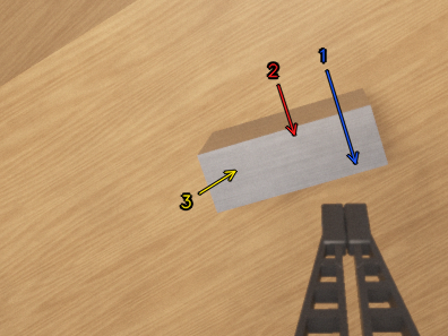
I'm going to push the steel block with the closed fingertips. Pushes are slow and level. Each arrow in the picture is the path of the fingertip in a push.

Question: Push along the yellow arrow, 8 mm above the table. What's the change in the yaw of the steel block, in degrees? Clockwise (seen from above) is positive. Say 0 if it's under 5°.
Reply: 0
